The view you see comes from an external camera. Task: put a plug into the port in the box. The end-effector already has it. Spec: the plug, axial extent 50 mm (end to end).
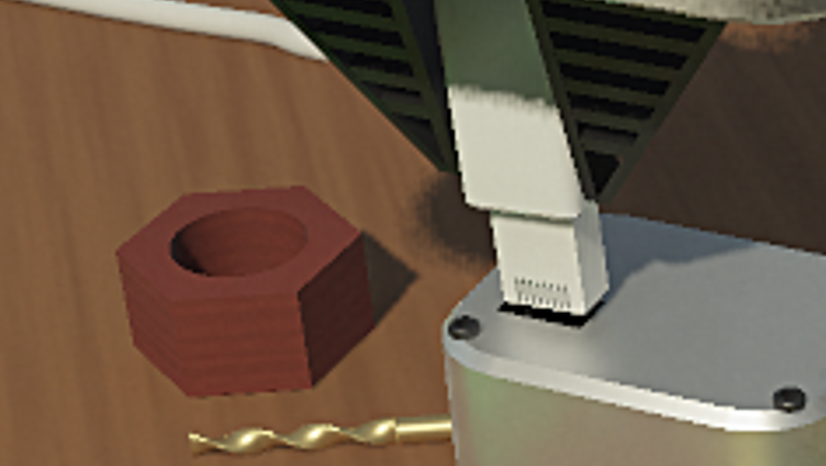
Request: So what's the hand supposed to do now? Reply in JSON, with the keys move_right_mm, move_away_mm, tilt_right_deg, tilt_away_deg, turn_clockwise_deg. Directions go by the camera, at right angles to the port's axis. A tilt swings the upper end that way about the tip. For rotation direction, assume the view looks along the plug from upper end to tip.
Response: {"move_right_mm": -0.8, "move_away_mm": 0.5, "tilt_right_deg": 3, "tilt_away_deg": -2, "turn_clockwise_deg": 0}
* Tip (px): (557,296)
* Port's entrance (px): (551,305)
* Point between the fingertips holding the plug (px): (533,171)
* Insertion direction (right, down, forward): [0.03, 0.78, 0.63]
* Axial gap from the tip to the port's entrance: 1.6 mm
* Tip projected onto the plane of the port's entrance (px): (557,307)
